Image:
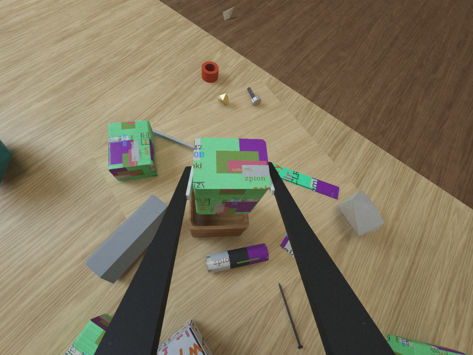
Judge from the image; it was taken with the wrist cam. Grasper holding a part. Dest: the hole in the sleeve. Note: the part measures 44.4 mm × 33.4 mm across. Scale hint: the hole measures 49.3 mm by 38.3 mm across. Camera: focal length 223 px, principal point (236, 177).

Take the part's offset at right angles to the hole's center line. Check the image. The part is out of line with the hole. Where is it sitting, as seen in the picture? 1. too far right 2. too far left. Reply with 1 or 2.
1
